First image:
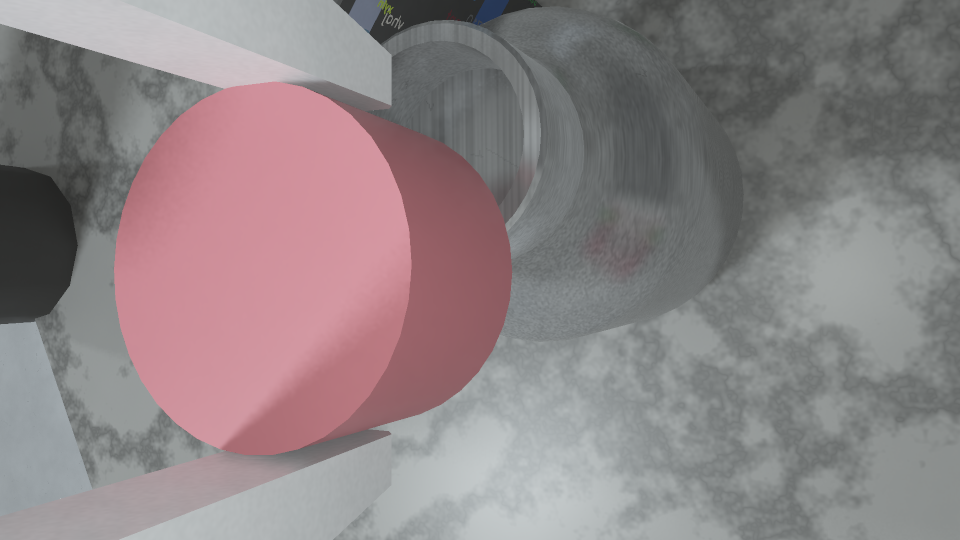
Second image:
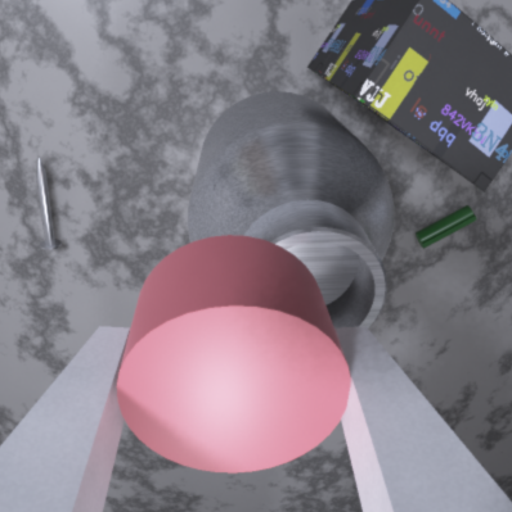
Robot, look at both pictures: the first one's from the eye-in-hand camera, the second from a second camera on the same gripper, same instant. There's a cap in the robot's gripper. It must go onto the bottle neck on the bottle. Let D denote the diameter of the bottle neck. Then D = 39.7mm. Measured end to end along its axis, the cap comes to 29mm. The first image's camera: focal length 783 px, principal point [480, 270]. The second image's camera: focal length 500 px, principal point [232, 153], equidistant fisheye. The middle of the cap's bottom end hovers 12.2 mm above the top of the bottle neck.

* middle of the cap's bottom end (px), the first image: [378, 273]
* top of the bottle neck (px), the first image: [430, 141]
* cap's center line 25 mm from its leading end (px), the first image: [268, 268]
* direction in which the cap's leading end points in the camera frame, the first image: [0.41, 0.03, 0.91]
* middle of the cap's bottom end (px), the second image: [230, 318]
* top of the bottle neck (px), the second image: [313, 298]
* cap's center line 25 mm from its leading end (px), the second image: [233, 389]
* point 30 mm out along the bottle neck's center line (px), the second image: [334, 371]
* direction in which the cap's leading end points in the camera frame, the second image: [-0.03, -0.26, 0.97]
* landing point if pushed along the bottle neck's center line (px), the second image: [230, 291]
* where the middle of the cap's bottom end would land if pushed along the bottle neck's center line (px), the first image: [417, 273]
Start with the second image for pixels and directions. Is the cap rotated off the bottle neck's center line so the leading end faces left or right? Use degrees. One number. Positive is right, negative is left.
-2
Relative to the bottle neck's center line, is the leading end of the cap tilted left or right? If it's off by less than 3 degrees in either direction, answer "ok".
ok
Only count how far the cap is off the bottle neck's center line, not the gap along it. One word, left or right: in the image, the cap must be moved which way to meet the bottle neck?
right
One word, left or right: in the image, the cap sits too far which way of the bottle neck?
left
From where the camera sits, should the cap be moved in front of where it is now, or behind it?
behind
